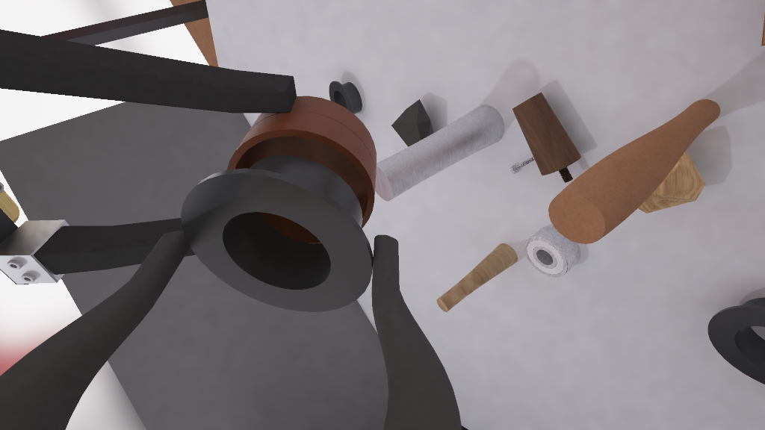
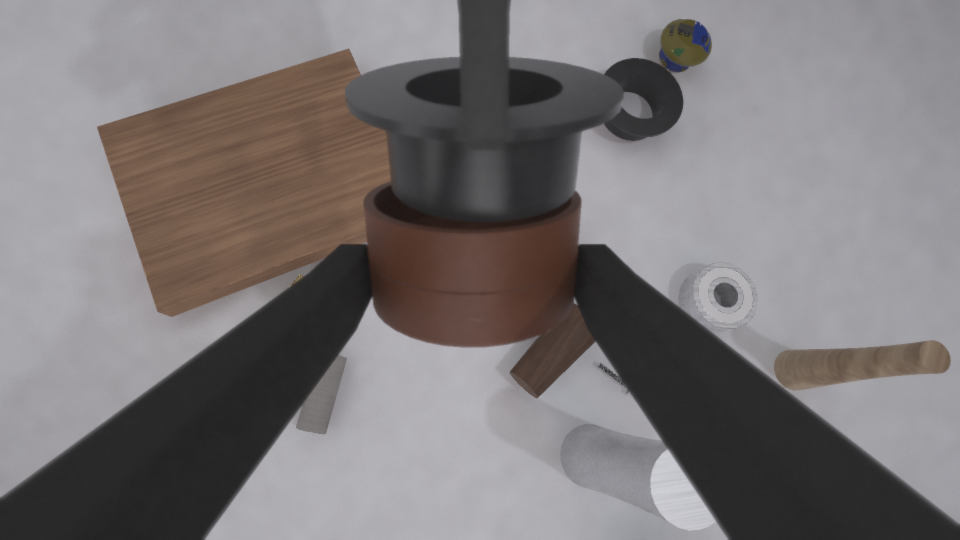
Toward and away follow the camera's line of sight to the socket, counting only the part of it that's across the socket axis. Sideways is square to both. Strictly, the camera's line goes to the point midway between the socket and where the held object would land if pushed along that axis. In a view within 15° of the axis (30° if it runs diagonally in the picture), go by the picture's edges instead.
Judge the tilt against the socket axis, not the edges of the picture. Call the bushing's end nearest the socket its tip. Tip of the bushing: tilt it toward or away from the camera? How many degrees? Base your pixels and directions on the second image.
Toward, 9°
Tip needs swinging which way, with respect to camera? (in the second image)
Toward the camera.
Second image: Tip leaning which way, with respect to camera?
Away from the camera.
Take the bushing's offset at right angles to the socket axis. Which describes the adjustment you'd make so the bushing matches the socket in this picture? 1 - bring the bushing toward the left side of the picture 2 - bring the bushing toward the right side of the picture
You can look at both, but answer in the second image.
1
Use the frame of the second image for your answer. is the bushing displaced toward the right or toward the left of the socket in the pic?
toward the right
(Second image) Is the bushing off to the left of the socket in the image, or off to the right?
It's off to the right.
